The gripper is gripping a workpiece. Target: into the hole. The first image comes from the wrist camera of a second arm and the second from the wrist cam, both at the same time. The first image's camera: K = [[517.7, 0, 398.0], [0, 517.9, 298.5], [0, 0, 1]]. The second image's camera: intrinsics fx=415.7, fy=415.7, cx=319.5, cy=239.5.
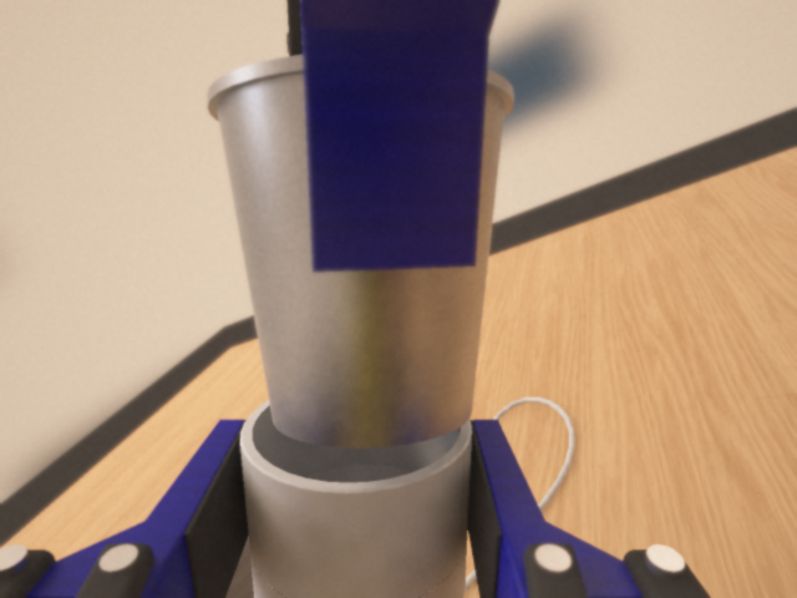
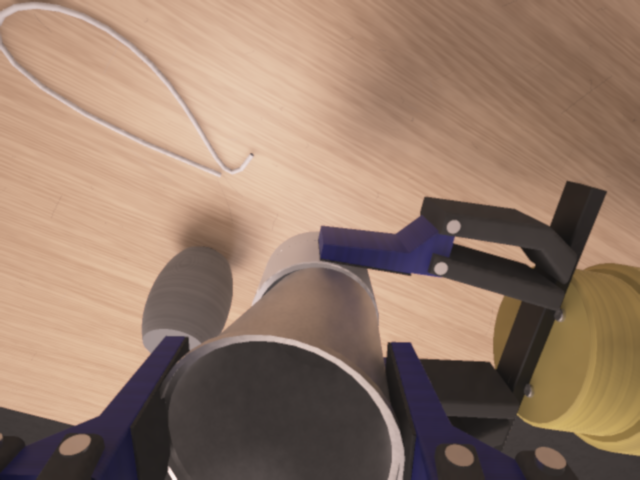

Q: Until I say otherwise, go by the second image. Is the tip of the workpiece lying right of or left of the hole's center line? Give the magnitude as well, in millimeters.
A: right, 2.2 mm

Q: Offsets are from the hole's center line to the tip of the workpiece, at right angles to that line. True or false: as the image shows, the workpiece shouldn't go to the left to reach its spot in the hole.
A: False

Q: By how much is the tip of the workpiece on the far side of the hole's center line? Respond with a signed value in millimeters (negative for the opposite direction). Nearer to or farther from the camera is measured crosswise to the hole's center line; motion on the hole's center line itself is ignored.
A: -3.0

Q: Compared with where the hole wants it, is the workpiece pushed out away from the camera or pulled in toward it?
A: Pulled in
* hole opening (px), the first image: (357, 420)
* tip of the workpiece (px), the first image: (373, 409)
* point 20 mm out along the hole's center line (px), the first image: (355, 328)
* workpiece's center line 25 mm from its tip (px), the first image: (369, 285)
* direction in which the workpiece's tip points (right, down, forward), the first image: [0.03, 0.99, 0.10]
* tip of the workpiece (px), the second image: (320, 320)
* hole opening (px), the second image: (314, 322)
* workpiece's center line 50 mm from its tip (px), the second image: (283, 420)
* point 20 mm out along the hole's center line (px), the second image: (312, 354)
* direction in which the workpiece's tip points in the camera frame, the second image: [0.18, -0.29, 0.94]
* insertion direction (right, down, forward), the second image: [0.01, -0.30, 0.95]
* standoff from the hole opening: 3.3 mm
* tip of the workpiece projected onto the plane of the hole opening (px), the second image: (320, 315)
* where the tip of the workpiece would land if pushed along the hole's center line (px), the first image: (373, 425)
